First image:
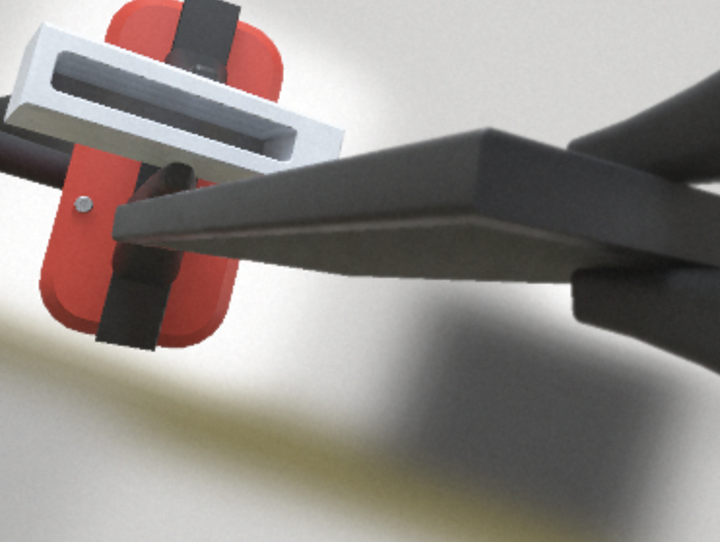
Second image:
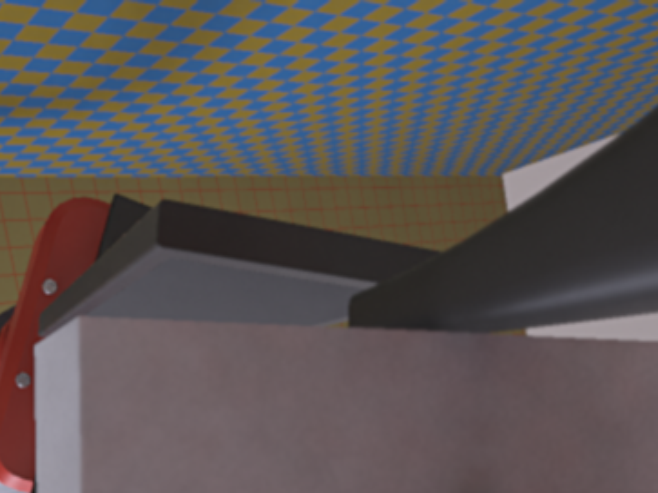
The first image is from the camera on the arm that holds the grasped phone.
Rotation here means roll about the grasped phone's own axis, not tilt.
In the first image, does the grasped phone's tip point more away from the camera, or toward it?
Away
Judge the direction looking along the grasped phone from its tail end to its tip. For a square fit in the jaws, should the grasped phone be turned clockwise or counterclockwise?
Counterclockwise
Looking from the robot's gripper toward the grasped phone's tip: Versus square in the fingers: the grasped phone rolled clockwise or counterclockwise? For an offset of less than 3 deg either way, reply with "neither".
Clockwise
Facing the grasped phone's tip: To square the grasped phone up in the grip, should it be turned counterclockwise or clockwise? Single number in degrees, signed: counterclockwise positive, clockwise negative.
-11
